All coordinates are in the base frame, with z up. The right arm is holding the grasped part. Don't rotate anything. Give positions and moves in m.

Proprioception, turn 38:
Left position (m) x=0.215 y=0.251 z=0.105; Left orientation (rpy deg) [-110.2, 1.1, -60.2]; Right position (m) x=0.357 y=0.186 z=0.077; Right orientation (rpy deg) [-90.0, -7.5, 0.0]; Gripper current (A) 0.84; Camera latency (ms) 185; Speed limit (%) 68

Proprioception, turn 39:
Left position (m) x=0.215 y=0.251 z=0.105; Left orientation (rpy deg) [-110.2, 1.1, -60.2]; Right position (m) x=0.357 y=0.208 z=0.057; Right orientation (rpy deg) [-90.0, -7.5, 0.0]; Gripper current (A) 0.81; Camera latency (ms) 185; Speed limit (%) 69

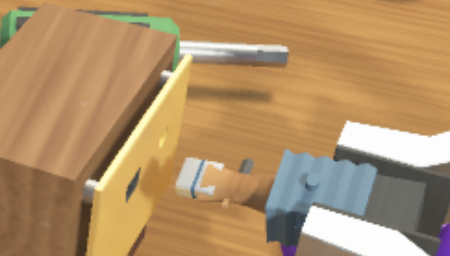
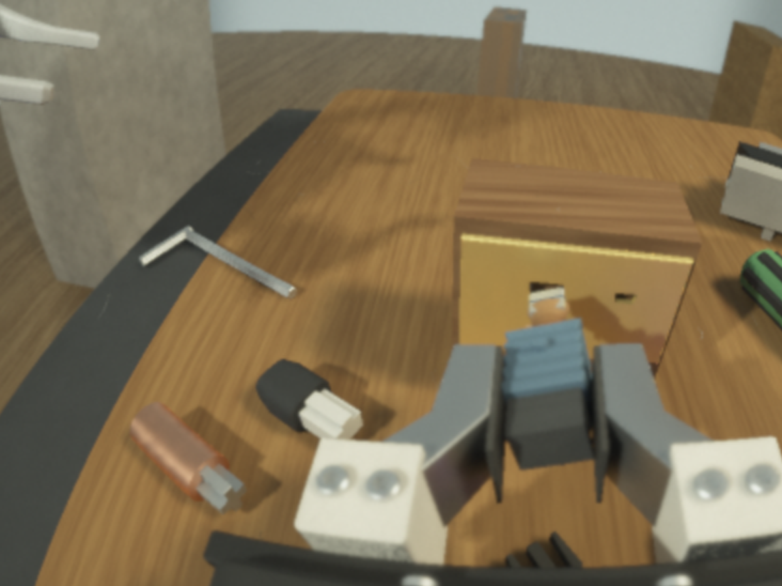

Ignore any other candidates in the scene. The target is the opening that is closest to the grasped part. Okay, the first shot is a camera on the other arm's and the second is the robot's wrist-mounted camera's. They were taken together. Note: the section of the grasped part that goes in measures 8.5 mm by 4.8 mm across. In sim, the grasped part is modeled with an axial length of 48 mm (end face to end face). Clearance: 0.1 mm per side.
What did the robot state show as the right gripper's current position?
x=0.357 y=0.208 z=0.057
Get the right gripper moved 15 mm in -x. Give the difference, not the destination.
x=-0.015 y=0.000 z=0.000
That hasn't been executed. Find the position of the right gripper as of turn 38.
x=0.357 y=0.186 z=0.077
